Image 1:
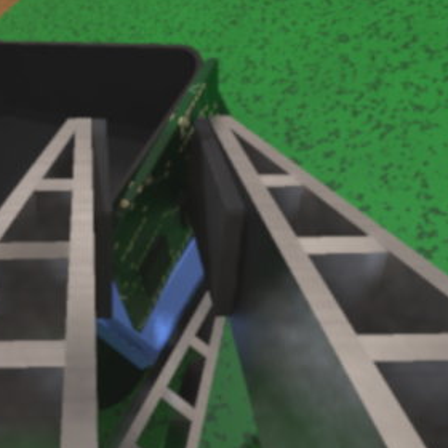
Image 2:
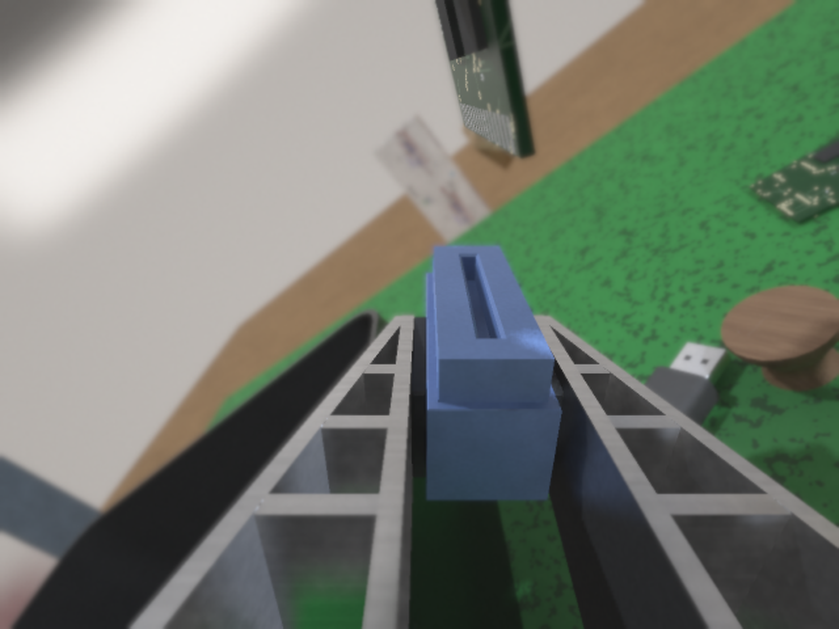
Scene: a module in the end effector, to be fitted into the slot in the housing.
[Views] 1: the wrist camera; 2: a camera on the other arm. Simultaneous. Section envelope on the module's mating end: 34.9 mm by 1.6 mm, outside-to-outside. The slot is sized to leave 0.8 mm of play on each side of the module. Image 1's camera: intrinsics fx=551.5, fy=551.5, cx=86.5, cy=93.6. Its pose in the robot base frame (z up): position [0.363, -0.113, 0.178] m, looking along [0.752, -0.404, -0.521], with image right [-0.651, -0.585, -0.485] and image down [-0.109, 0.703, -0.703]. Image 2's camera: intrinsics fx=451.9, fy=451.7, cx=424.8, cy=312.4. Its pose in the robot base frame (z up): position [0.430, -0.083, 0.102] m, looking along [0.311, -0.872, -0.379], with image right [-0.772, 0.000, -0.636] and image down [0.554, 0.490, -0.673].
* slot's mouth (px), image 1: (182,244)
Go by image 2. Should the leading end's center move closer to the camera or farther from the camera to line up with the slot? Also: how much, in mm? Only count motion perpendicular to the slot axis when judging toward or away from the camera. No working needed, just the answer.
11.4 mm farther
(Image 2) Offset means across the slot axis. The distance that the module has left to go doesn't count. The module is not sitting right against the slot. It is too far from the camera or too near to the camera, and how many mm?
Too near to the camera, by 11.4 mm.
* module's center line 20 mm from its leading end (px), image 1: (172,204)
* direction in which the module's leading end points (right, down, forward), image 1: [0.18, 0.62, 0.77]
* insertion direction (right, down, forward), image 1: [-0.07, 0.51, 0.85]
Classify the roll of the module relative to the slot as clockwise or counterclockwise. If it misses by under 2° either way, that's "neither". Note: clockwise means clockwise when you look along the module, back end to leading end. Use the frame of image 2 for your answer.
counterclockwise
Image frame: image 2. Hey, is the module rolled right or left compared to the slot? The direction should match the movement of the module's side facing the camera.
right
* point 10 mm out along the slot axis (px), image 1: (191,231)
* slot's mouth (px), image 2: (477,286)
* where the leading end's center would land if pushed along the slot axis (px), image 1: (155,280)
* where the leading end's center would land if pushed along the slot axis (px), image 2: (480,315)
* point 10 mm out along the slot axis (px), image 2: (480,232)
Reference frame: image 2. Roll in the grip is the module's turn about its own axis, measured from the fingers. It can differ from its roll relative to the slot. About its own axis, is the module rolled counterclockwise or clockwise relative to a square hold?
clockwise
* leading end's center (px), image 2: (491,138)
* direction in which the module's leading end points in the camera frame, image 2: [0.29, 0.84, 0.45]
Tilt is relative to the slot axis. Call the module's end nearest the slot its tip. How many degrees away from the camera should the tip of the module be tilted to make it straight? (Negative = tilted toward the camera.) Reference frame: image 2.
-5°
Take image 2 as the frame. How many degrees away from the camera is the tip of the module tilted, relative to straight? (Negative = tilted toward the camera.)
5°
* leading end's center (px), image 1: (179,251)
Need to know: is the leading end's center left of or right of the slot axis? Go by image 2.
right
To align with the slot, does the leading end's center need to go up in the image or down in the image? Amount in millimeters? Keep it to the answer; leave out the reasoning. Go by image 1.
8.9 mm up
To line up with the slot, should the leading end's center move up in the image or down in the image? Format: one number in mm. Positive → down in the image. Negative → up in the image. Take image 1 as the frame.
-8.9
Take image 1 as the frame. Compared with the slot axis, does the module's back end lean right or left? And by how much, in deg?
15° left
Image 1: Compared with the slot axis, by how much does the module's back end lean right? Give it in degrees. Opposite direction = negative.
-15
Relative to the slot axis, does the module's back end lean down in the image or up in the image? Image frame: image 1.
up
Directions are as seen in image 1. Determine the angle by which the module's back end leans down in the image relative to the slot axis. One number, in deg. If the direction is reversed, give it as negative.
-8
